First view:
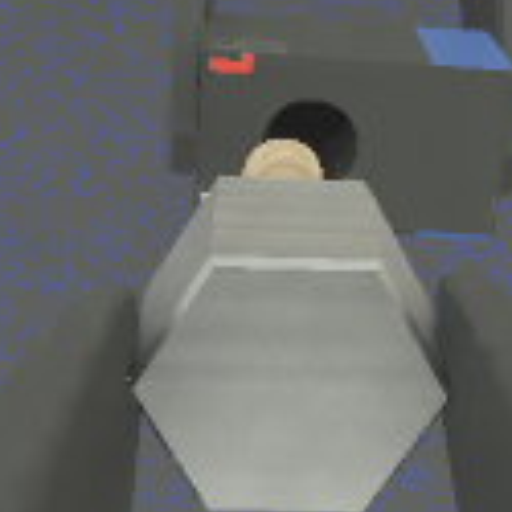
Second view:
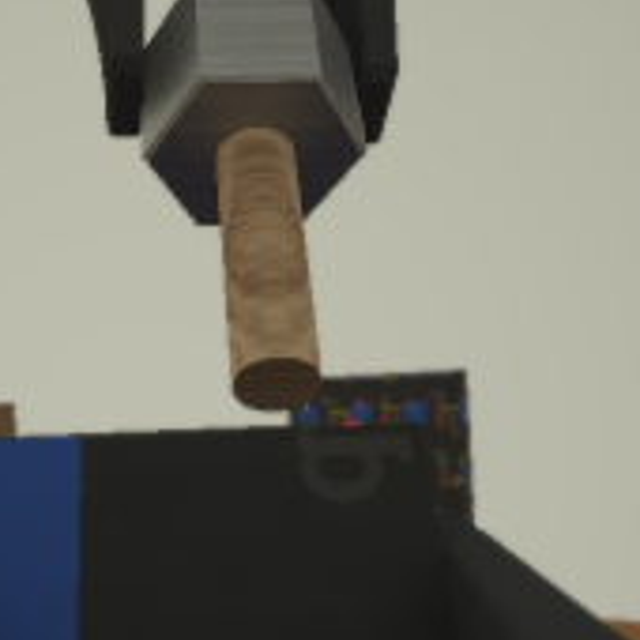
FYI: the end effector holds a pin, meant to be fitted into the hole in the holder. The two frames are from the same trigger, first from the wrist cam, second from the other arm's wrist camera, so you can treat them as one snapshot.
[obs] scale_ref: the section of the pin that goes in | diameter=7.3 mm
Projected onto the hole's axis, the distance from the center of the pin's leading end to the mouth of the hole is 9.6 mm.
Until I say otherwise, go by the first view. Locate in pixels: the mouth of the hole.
(310, 145)

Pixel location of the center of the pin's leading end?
(282, 175)

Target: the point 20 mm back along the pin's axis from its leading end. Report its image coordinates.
(285, 258)

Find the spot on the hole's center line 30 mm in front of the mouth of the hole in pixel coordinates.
(322, 261)

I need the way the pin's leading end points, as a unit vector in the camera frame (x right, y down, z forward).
[-0.01, -0.34, 0.94]

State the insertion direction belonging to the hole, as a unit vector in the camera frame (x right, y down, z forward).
[-0.01, -0.34, 0.94]

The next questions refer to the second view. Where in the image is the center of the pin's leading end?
(276, 385)

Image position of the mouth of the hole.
(248, 488)

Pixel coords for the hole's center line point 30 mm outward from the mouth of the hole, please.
(227, 204)

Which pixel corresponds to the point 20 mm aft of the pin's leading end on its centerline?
(259, 206)

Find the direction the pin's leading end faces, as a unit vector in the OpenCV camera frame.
[0.02, 0.82, -0.57]

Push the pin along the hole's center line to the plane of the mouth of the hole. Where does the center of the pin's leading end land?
(286, 487)

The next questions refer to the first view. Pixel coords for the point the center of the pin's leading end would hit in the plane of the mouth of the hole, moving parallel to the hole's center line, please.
(281, 144)

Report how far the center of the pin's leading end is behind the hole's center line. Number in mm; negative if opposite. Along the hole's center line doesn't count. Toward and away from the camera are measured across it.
0

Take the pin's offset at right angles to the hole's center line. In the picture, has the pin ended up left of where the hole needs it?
Yes

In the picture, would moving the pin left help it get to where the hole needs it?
No

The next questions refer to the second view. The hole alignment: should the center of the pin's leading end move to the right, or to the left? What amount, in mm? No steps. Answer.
3 mm left

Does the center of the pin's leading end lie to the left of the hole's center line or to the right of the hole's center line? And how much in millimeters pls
3 mm right
